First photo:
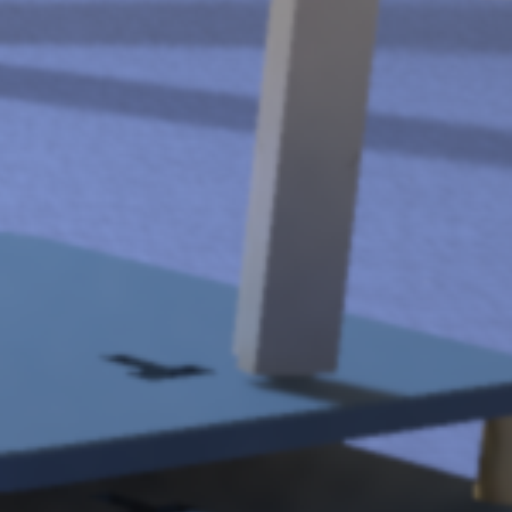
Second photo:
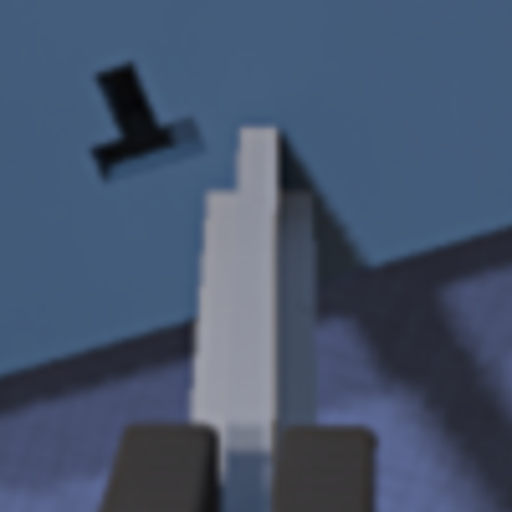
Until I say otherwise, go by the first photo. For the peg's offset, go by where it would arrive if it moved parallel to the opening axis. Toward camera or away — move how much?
2 mm toward the camera.

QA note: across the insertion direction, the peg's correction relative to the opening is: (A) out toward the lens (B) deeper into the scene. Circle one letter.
A

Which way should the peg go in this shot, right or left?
It should go left.

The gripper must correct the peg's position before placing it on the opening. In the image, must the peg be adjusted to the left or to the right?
To the left
